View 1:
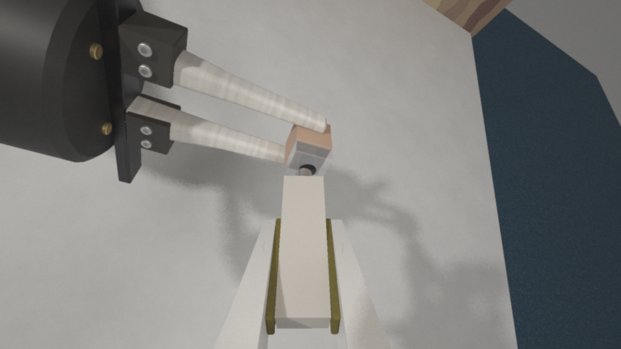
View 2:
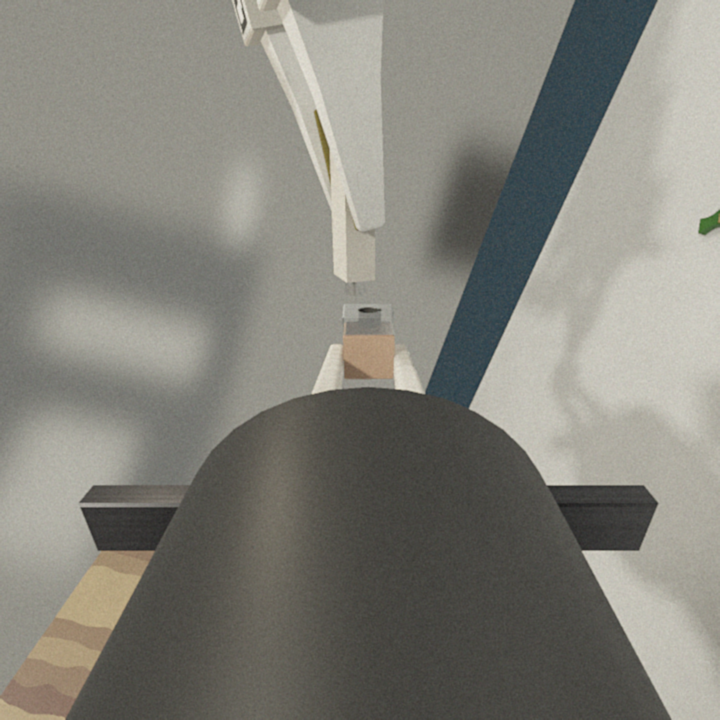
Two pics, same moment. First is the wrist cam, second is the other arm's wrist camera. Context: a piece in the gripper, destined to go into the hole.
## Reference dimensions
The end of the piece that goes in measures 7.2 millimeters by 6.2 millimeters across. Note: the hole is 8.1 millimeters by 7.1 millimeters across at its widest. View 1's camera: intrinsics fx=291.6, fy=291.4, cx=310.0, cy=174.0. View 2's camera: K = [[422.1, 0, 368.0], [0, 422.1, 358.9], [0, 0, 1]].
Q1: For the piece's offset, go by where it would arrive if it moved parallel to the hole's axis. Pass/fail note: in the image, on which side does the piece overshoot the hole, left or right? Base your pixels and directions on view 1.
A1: Left

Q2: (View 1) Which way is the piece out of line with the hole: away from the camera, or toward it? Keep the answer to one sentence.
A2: It is out of line toward the camera.

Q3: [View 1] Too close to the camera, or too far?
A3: Too close.

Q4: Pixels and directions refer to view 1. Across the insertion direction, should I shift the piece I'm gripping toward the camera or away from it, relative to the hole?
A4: I should shift it away from the camera.

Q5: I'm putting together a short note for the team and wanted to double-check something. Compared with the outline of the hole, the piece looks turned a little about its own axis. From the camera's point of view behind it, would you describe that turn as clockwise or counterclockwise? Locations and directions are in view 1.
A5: Counterclockwise
